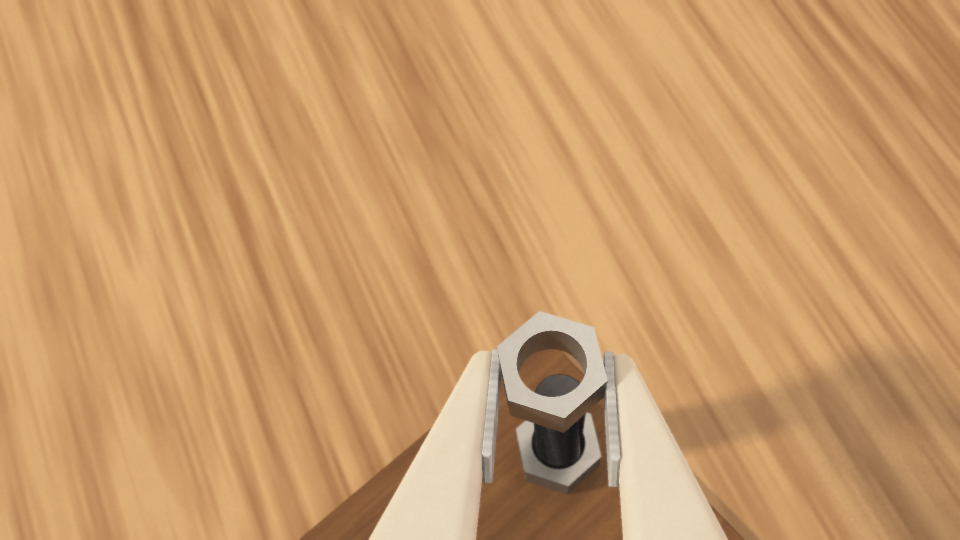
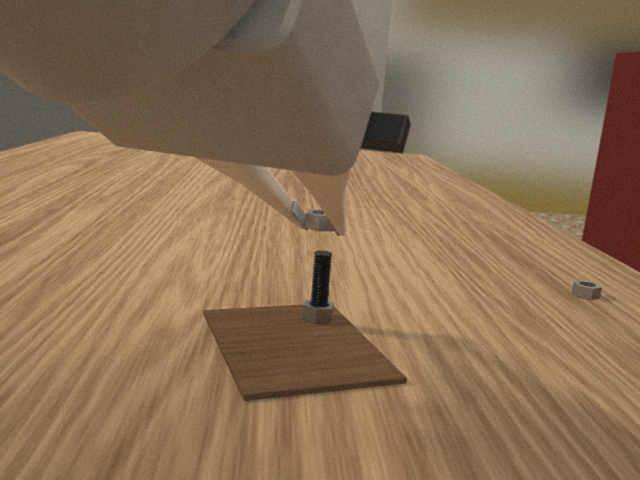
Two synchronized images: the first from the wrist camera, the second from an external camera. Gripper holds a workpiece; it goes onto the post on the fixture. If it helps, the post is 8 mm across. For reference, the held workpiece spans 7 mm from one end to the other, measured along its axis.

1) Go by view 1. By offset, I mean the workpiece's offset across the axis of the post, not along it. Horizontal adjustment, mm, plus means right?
1.3 mm

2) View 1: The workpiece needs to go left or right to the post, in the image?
Right

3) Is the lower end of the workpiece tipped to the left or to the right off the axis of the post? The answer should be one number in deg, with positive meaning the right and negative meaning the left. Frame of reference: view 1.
0

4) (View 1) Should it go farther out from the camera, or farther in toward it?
Farther out from the camera, 1.0 mm.

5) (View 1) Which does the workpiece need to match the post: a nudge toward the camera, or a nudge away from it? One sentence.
It needs a nudge away from the camera.
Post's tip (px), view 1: (560, 398)
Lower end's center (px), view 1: (551, 380)
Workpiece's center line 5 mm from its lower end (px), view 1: (551, 368)
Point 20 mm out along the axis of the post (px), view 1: (562, 349)
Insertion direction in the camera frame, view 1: [0.06, 0.42, 0.90]
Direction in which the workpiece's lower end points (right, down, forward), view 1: [0.06, 0.42, 0.90]
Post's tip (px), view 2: (323, 252)
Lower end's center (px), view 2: (321, 228)
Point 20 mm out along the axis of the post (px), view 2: (326, 207)
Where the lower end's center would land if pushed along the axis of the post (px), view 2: (319, 252)
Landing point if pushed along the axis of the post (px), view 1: (551, 405)

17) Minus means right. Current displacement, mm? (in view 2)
1.6 mm

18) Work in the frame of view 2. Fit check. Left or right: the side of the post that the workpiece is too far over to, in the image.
Left
